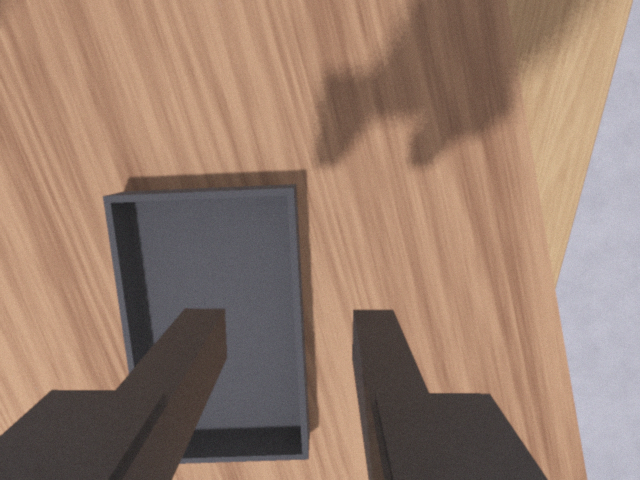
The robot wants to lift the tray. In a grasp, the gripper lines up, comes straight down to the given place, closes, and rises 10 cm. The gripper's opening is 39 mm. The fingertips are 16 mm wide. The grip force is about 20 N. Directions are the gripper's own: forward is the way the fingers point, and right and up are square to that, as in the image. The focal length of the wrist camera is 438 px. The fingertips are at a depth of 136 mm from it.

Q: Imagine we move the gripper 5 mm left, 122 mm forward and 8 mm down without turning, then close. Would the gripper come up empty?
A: Yes
